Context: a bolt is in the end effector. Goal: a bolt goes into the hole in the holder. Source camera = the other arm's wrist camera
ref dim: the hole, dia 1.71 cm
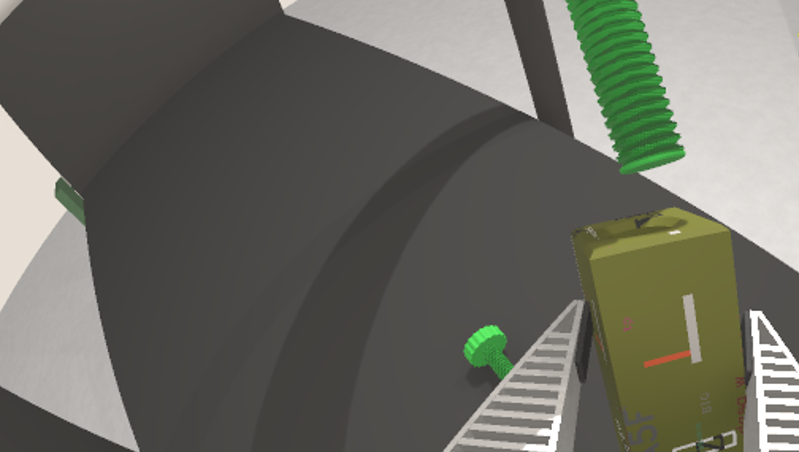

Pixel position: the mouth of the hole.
(637, 226)

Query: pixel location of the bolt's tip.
(653, 165)

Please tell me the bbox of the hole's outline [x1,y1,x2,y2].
[601, 218, 673, 236]

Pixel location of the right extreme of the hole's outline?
(673, 221)

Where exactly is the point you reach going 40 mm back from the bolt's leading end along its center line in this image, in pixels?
(604, 11)

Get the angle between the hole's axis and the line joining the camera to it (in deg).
79°

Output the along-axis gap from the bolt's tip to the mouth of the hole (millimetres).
13.8 mm

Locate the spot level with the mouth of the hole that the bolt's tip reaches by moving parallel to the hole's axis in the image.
(663, 223)

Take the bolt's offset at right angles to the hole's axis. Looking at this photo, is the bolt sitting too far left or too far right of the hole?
It's sitting too far right.

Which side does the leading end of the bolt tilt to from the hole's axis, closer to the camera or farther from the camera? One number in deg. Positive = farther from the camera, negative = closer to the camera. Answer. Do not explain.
-10

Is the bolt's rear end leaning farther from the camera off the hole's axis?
yes

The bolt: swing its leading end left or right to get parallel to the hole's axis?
left

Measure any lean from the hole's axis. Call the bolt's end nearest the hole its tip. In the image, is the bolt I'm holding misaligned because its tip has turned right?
Yes
